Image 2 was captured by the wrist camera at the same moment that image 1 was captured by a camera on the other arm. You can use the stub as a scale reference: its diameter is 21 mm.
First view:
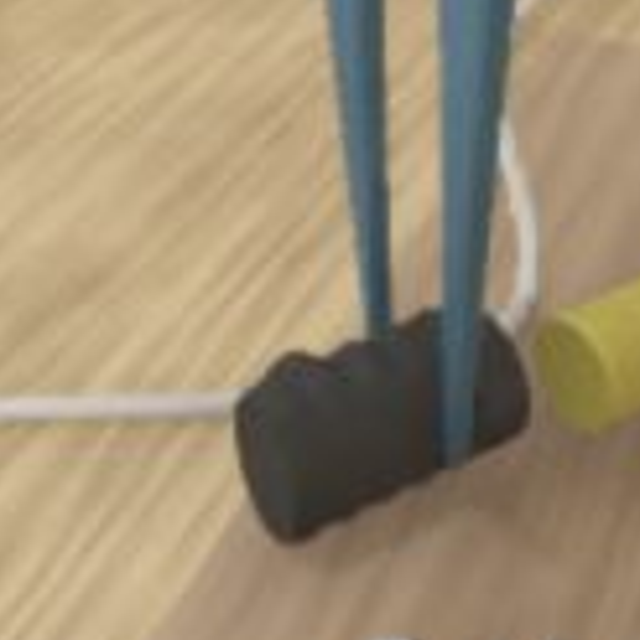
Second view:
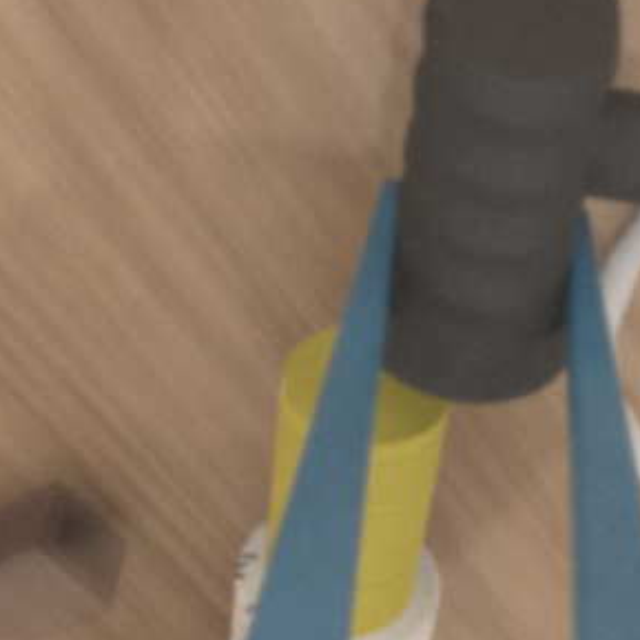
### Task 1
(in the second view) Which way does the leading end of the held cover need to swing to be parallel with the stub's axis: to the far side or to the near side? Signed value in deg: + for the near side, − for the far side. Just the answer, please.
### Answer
0
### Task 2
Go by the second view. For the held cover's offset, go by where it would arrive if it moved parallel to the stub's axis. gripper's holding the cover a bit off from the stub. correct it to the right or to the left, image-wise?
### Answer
to the left
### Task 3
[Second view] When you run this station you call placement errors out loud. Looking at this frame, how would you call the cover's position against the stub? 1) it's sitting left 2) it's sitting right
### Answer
2
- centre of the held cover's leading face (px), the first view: [484, 369]
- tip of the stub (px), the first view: [572, 375]
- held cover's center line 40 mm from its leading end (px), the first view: [287, 460]
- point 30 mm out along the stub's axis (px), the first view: [430, 441]
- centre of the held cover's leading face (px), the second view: [463, 326]
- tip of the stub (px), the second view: [367, 382]
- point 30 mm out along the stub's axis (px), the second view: [395, 188]
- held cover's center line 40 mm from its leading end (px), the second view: [520, 36]
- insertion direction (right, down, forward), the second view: [-0.10, 0.74, 0.67]
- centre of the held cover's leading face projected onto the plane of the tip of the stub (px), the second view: [450, 392]
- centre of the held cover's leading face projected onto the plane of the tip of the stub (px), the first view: [534, 347]
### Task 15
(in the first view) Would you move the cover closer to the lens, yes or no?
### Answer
Yes
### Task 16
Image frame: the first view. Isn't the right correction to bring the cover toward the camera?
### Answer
Yes
